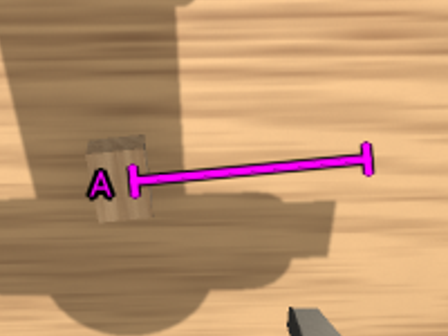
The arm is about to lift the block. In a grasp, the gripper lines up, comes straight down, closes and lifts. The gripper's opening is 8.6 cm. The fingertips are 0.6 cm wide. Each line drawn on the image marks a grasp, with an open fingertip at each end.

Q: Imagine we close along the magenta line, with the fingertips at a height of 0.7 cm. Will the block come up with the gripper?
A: No
